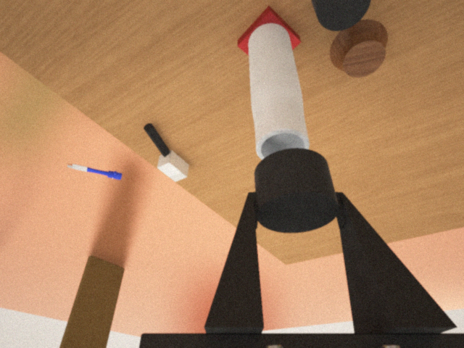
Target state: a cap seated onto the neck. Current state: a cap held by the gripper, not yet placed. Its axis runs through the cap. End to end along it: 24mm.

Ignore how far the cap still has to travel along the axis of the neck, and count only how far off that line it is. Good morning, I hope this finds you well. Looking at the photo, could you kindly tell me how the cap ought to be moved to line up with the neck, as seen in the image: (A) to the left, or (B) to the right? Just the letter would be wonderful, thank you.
A

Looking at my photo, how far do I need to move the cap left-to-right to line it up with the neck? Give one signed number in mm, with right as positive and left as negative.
-2.5 mm

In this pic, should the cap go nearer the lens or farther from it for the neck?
Farther

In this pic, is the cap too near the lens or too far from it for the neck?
Too near
